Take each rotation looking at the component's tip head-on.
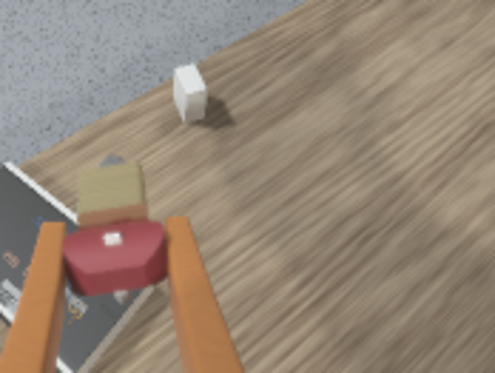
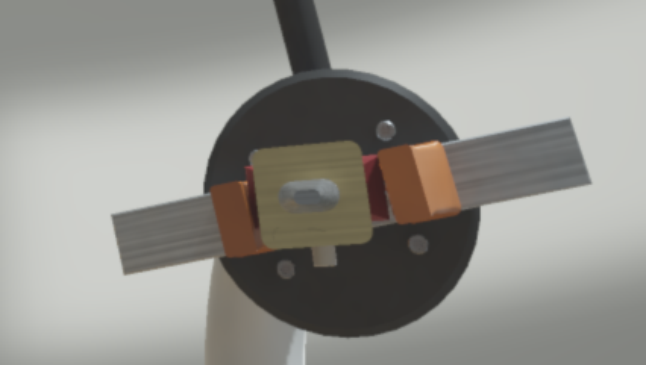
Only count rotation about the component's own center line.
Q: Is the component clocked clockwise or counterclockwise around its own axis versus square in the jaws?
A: clockwise
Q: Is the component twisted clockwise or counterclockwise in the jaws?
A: clockwise
